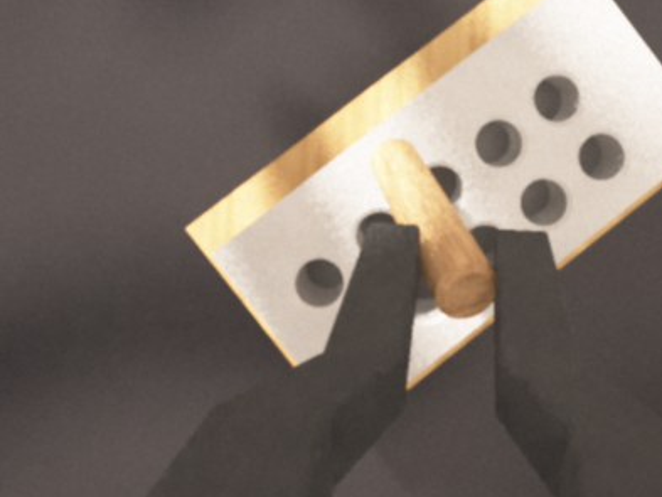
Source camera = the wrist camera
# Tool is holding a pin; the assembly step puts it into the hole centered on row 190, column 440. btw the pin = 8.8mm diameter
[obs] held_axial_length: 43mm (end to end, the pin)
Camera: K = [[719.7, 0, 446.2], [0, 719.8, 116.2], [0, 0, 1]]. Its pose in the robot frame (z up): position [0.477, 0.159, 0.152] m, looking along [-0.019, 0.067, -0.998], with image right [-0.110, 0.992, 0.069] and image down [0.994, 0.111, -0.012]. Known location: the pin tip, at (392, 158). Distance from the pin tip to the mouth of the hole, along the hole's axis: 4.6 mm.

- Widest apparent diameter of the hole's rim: 49 px
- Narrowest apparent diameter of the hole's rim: 48 px
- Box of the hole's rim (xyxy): [415, 165, 464, 214]
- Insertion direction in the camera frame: [-0.07, 0.01, 1.00]
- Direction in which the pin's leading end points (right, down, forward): [-0.30, -0.36, 0.88]
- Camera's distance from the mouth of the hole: 13.7 cm
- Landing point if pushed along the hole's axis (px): (393, 157)
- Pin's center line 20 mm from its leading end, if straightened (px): (392, 164)

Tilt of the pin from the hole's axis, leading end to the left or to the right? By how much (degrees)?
14 degrees left

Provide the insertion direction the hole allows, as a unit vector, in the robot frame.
[0.00, 0.00, -1.00]

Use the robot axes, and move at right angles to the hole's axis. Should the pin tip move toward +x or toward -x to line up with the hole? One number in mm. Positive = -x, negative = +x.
-5.3

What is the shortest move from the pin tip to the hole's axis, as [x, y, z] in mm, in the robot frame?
[5.3, 9.5, 0.0]

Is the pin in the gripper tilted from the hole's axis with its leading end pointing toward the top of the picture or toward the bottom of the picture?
Up

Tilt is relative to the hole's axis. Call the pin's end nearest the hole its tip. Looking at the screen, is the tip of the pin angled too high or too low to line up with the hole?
Too high

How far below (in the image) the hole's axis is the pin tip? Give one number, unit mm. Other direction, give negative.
-6.3

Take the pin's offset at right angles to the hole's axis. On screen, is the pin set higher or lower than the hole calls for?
higher

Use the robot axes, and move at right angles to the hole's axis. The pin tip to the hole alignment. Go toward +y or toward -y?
+y
